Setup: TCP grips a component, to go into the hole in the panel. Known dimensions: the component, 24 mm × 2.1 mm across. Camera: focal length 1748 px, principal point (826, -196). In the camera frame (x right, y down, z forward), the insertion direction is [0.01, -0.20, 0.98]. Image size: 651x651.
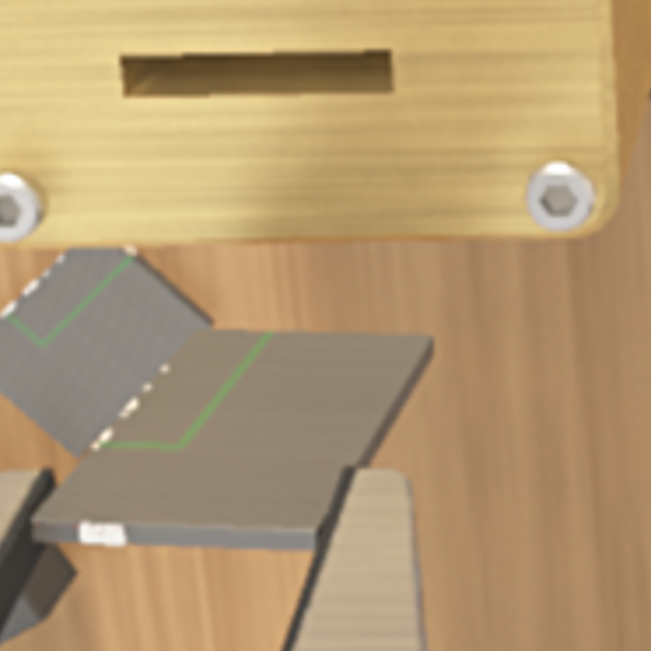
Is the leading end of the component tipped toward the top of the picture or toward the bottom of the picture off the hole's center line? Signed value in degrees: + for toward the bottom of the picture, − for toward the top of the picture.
0
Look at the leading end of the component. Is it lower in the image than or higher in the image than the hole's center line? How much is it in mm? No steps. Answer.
Lower, 27 mm
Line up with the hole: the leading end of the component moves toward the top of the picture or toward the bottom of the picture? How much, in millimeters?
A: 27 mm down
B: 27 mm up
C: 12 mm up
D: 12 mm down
B
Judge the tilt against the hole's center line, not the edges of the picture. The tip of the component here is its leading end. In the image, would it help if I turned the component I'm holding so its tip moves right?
No
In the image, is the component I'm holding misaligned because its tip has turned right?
Yes
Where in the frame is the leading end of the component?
(316, 340)
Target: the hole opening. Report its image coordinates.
(257, 74)
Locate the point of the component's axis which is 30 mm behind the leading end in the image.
(183, 521)
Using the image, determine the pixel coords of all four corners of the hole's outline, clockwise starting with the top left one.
(118, 54), (391, 49), (395, 93), (123, 98)
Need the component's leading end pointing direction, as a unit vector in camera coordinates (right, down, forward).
[0.08, -0.20, 0.98]
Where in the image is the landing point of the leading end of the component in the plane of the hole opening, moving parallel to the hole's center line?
(318, 335)
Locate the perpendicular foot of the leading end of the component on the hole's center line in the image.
(253, 77)
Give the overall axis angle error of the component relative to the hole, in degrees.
4 deg
